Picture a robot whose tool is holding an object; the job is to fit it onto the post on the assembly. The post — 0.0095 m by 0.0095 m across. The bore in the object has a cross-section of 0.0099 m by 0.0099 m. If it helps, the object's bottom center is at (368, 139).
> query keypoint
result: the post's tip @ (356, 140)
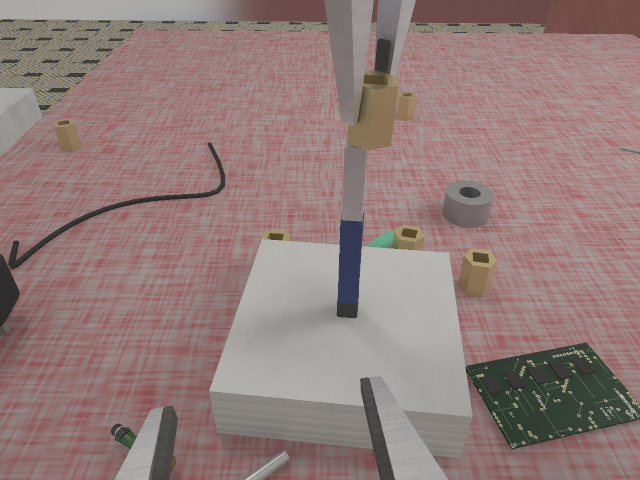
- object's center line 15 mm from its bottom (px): (372, 105)
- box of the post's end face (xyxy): [346, 136, 366, 145]
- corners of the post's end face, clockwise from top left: (347, 136), (366, 137), (365, 145), (346, 144)
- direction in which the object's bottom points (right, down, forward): [-0.04, 0.79, 0.61]
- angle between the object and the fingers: 0.0°
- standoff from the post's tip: 0.7 mm
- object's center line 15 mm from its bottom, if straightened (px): (370, 105)
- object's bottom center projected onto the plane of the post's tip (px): (368, 141)
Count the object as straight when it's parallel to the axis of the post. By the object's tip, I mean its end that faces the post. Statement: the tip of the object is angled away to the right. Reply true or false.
false
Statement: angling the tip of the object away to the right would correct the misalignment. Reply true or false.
true
